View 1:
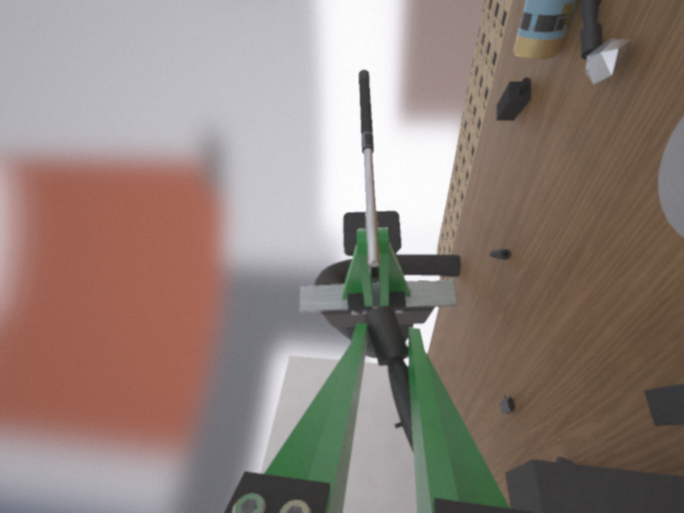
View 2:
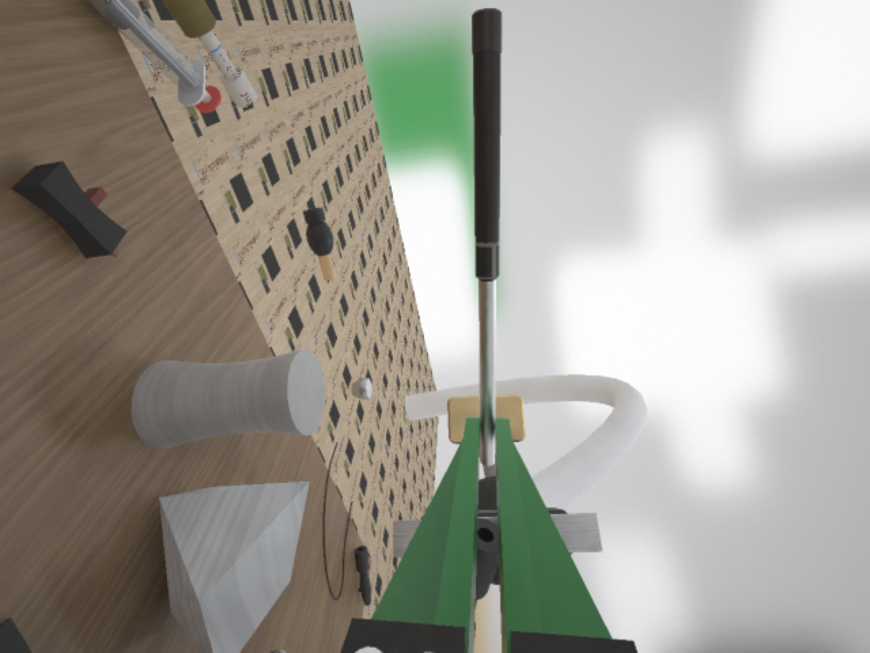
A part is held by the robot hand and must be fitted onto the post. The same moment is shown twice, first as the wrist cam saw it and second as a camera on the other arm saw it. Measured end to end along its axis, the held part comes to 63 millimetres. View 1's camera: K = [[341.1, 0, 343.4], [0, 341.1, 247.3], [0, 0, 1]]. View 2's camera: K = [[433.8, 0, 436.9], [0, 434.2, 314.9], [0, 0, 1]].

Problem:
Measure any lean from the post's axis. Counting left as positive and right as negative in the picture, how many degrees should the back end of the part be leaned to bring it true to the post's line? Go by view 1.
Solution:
15°
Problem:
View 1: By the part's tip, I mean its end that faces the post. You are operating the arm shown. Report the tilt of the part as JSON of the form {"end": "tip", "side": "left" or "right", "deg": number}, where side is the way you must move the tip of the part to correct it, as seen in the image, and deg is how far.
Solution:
{"end": "tip", "side": "right", "deg": 15}
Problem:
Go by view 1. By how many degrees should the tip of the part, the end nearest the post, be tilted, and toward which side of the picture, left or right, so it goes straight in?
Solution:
15° to the right
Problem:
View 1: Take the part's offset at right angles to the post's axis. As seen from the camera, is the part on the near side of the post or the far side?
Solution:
far
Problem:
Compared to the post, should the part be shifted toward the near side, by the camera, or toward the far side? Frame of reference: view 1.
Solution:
Toward the near side, 17.5 mm.
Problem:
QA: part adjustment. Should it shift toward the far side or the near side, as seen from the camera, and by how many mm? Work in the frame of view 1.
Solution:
Near side, 17.5 mm
